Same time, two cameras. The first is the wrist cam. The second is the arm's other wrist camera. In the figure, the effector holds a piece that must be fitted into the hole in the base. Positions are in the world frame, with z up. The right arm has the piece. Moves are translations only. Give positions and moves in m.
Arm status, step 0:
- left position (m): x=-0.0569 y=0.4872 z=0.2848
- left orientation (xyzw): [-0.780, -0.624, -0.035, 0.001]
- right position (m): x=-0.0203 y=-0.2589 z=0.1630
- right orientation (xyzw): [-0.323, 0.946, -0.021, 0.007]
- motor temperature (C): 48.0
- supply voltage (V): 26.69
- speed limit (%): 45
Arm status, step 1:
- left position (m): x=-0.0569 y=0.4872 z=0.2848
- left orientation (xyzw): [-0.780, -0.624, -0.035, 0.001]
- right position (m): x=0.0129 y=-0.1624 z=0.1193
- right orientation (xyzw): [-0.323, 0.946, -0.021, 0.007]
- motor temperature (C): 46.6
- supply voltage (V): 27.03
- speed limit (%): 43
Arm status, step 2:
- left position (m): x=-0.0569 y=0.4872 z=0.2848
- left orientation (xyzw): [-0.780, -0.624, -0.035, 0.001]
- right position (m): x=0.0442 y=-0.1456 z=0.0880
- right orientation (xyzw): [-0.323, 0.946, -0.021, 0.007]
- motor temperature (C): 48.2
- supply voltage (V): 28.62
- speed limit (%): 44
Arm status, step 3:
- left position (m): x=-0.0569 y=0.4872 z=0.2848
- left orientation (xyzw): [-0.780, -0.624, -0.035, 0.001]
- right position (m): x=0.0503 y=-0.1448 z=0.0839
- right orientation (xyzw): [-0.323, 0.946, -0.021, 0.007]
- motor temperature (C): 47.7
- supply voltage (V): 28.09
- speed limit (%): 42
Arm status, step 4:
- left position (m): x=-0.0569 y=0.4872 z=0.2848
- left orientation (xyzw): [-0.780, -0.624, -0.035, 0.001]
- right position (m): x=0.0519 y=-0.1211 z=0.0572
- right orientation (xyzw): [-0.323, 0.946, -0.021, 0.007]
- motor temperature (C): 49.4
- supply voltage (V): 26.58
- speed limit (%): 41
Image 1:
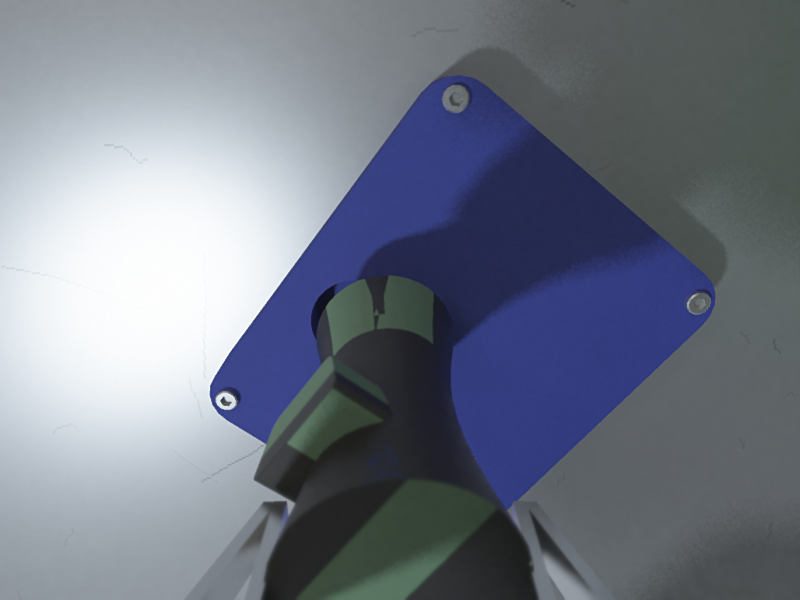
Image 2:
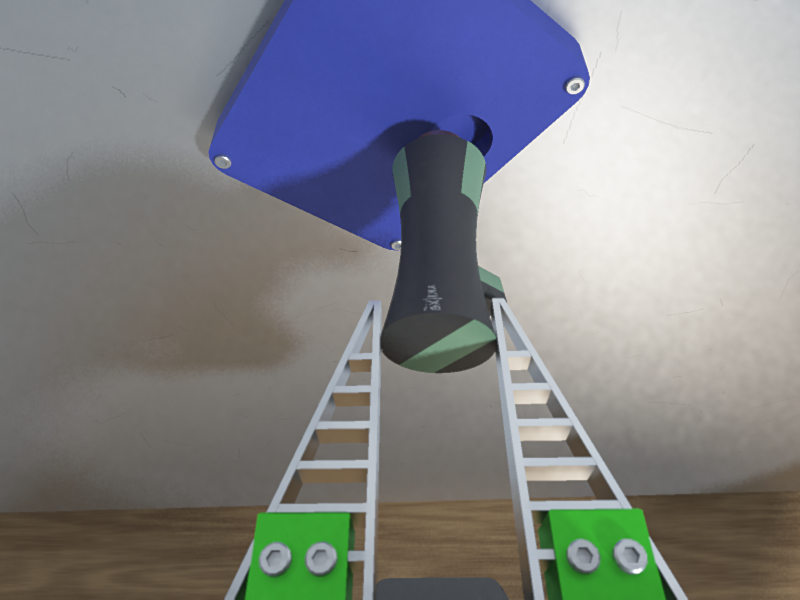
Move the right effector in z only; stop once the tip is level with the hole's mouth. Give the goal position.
x=0.0519 y=-0.1211 z=0.0540
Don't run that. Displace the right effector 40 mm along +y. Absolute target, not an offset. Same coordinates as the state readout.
x=0.0519 y=-0.0811 z=0.0572
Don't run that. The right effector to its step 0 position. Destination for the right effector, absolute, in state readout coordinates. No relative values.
x=-0.0203 y=-0.2589 z=0.1630
